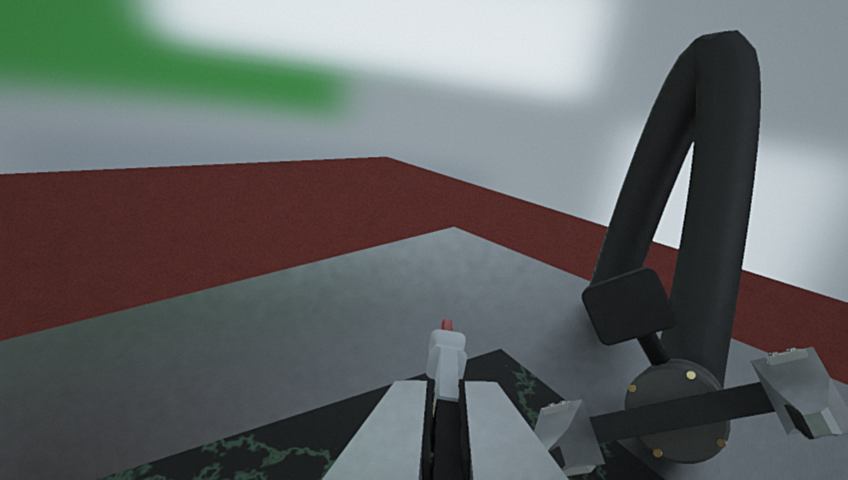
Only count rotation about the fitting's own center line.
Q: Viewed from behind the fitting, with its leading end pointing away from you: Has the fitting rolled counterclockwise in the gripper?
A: no
